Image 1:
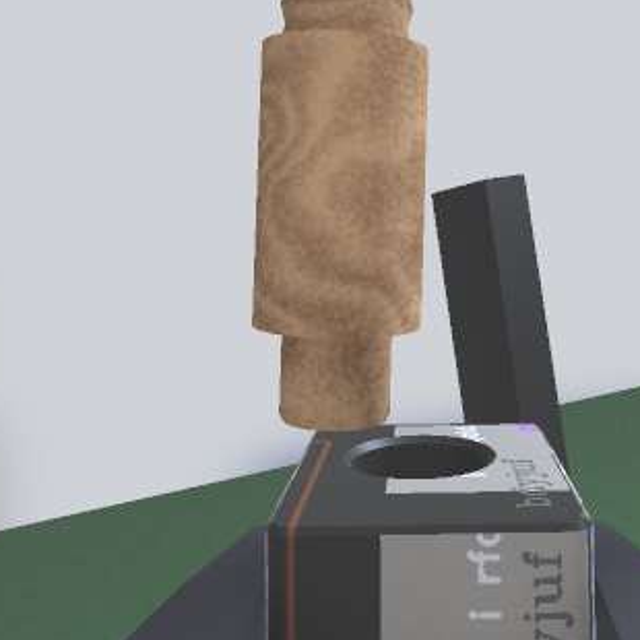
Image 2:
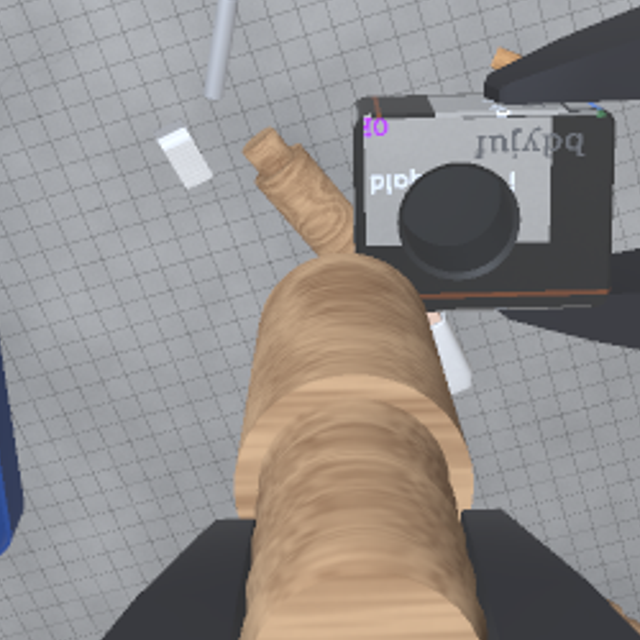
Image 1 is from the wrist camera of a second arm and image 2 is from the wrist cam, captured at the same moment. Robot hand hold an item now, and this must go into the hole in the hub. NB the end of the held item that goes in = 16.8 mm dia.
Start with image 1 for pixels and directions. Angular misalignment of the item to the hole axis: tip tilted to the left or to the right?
left
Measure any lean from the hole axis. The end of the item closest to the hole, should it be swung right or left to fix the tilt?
It should be swung right.
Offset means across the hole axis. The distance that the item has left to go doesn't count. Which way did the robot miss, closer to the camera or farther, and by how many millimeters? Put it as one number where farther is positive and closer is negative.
+20.0 mm
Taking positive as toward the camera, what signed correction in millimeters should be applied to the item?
+20.0 mm
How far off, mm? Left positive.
11.9 mm
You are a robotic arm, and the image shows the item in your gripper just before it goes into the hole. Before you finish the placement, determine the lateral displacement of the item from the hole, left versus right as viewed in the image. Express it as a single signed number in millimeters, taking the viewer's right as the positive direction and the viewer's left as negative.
-11.9 mm
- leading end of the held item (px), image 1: (334, 417)
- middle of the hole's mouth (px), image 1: (419, 455)
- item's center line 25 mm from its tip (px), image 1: (339, 253)
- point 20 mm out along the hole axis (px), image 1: (418, 299)
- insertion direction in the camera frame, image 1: [0.01, 1.00, -0.05]
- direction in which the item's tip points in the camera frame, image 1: [-0.03, 1.00, -0.03]
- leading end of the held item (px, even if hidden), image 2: (341, 303)
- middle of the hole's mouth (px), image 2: (458, 221)
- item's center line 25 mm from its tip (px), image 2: (346, 365)
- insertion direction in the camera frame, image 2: [0.00, -0.21, 0.98]
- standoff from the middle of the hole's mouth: 0.5 mm
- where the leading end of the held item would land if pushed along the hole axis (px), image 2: (341, 301)
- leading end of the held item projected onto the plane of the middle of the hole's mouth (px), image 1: (334, 420)
